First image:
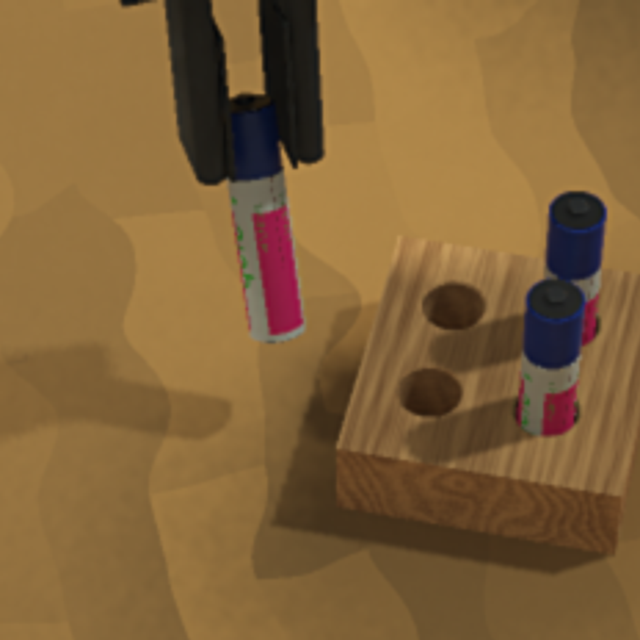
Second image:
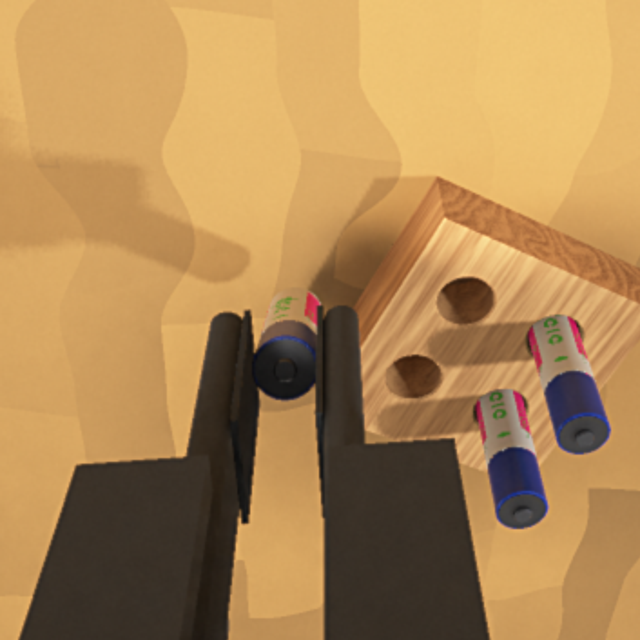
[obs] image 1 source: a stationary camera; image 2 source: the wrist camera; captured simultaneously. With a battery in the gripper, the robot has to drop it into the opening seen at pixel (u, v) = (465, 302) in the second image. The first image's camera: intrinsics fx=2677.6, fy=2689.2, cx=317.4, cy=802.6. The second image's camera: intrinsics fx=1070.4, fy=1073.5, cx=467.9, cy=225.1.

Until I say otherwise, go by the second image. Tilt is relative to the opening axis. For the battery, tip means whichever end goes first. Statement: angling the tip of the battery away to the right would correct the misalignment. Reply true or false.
true

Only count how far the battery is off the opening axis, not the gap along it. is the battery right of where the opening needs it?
no

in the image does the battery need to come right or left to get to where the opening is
right

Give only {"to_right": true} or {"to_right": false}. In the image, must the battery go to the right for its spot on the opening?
{"to_right": true}

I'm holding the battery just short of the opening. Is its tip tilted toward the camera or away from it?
Away from the camera.

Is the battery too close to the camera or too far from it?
Too close

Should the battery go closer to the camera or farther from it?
Farther

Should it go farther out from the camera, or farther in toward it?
Farther out from the camera, 2.7 mm.
